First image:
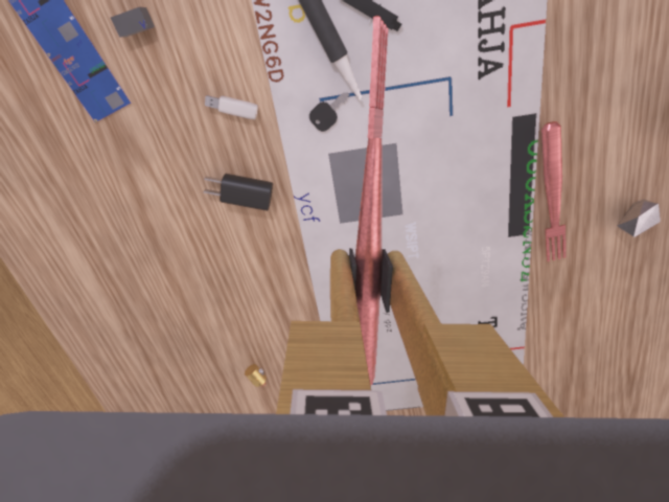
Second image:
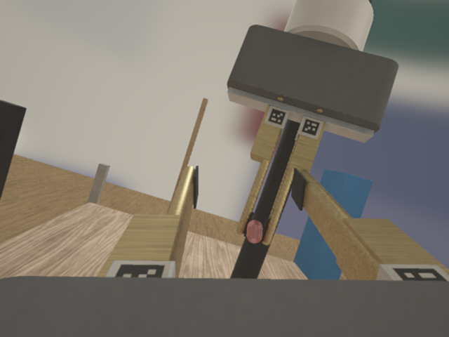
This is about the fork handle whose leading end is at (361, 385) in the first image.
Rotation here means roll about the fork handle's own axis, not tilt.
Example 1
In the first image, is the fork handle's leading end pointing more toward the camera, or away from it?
Away

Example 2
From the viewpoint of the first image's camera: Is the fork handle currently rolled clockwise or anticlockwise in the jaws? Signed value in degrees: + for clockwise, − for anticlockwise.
17
